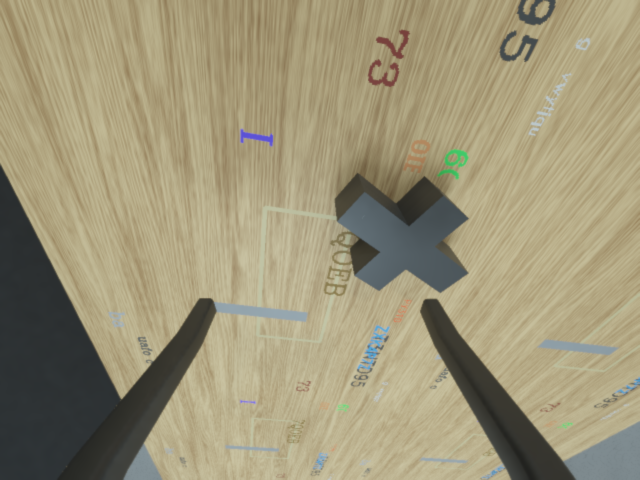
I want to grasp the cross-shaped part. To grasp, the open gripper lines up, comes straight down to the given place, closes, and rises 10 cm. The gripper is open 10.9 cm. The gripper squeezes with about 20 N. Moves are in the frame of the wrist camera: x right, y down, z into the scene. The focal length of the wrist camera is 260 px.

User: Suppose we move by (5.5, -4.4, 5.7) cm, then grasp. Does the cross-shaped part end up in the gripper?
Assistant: Yes

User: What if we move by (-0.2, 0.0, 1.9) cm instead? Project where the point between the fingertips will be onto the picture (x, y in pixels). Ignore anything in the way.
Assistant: (316, 297)

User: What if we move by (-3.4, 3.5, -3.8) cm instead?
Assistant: (229, 423)
